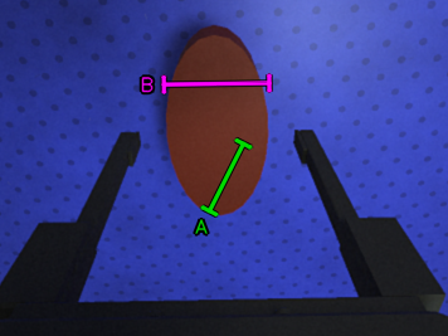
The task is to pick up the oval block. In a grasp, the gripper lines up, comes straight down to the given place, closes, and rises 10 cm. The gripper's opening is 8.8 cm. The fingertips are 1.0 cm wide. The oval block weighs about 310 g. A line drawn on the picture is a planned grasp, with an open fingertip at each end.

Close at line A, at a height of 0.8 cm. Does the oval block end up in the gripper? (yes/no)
no
